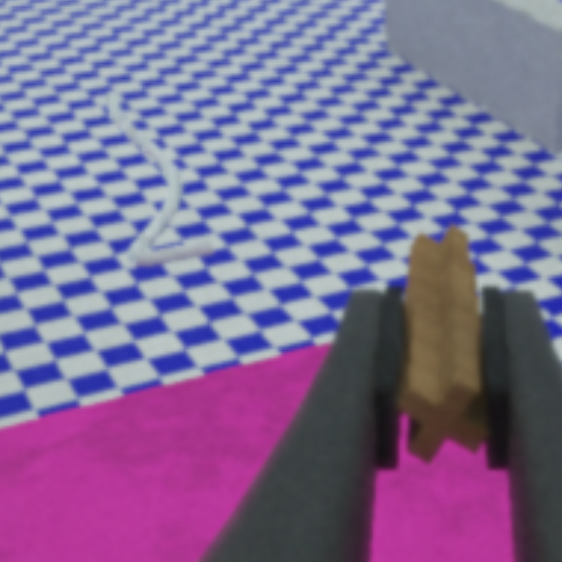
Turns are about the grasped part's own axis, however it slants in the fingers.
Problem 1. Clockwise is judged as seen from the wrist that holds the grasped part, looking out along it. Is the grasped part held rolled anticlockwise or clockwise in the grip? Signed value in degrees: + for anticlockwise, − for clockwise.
-31.4
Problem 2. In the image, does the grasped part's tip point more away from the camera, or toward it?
Away
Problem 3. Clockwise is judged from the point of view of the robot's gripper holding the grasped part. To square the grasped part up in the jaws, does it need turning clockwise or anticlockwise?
Anticlockwise
